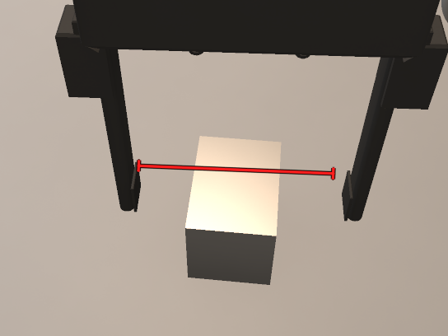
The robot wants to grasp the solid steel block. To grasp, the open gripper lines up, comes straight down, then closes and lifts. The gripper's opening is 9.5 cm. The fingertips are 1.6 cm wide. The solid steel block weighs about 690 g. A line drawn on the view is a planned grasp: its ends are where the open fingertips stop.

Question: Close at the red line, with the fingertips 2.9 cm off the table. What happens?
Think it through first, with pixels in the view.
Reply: Open fingertips: (138, 165) and (333, 173)
Way in: clear.
The fingers overlap it by 1.2 cm from their tips.
Width at the pads: 3.9 cm
Once gripped, the pads press on it head-on.
Weight: about 690 g
Center of mass: (234, 209), 1.8 cm horizontally from the middle of where it's gripped
The pads can hold that.
Answer: It's held firmly, and lifts cleanly.
